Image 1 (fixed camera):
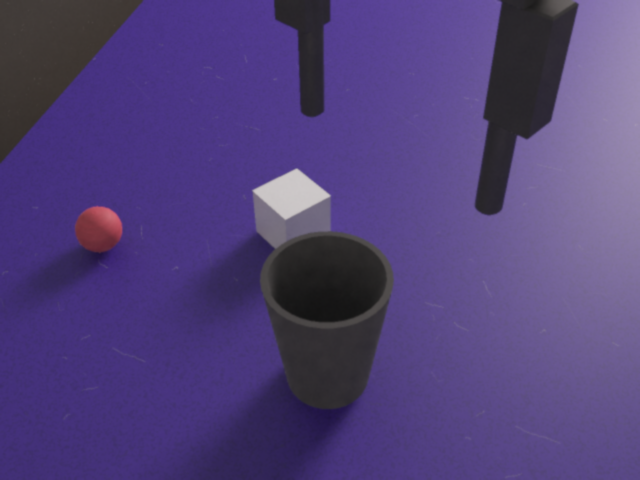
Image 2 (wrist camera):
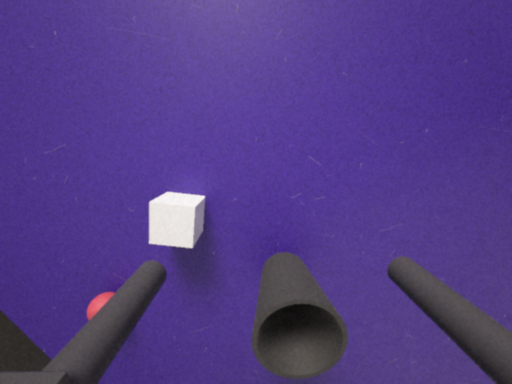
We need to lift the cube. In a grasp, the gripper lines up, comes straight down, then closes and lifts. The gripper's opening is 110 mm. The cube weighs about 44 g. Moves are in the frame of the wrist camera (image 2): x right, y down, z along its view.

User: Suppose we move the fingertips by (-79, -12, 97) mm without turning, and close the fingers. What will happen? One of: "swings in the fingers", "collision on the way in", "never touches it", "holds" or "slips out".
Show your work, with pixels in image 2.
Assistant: Open fingertips: (126, 220) and (241, 219)
Their height above the table: 10 mm
Way in: clear.
The fingers overlap it by 27 mm from their tips.
Width at the pads: 36 mm
Once gripped, the pads press on it about 5° from head-on.
Weight: about 44 g
Center of mass: (179, 218), 5 mm horizontally from the middle of where it's gripped
The pads can hold that.
Answer: holds

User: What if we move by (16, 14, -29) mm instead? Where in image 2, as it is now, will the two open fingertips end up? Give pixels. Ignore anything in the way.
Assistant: (179, 338) and (474, 333)

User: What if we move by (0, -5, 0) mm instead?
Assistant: (168, 262) and (385, 258)

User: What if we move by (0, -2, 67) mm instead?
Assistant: (201, 238) and (335, 235)

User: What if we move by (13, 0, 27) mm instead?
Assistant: (205, 255) and (378, 252)
